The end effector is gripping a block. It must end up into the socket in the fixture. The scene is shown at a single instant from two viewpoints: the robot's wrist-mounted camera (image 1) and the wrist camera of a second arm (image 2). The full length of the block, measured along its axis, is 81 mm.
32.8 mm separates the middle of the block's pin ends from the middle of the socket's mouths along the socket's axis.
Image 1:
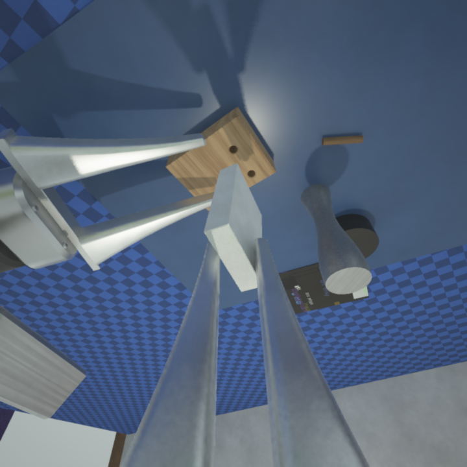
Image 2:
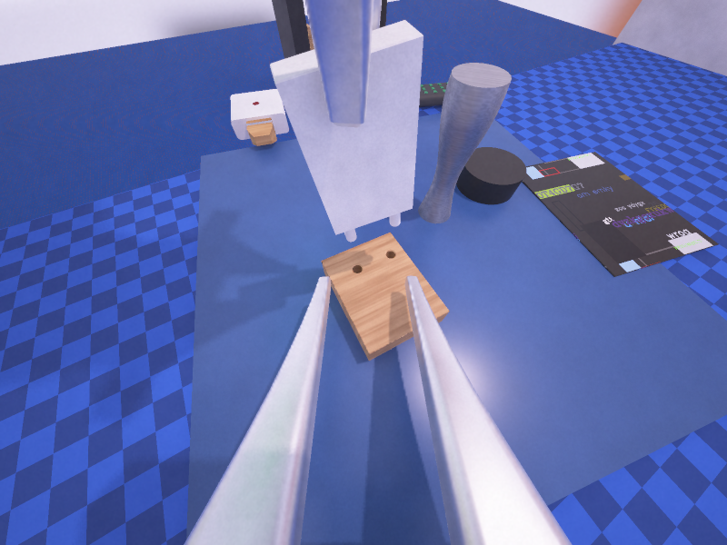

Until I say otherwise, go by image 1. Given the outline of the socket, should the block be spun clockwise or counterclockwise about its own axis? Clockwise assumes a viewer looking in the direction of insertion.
Counterclockwise
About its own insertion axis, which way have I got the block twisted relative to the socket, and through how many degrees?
Clockwise, through 10 degrees.
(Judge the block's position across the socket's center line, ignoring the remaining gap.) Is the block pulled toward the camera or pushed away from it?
pulled
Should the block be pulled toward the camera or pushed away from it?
pushed
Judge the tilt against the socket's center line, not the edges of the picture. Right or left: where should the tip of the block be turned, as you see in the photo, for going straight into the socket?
left
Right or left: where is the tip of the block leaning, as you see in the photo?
right
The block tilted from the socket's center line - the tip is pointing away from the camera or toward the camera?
Away
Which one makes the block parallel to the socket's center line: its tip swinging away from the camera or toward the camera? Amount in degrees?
Toward, 8°
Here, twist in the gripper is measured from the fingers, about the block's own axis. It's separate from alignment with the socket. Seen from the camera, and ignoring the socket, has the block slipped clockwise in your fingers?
No
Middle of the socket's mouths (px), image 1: [242, 162]
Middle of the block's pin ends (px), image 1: [242, 183]
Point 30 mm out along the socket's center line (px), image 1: [244, 183]
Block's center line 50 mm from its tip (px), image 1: [238, 224]
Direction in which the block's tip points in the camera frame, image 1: [0.07, -0.59, 0.80]
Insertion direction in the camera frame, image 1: [-0.01, -0.69, 0.72]
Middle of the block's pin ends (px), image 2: [373, 230]
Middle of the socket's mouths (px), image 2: [374, 261]
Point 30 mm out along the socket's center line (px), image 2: [376, 232]
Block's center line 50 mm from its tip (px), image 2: [360, 151]
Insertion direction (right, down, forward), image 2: [0.00, 0.52, 0.86]
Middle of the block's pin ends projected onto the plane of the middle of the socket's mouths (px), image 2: [371, 262]
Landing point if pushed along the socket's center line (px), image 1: [241, 160]
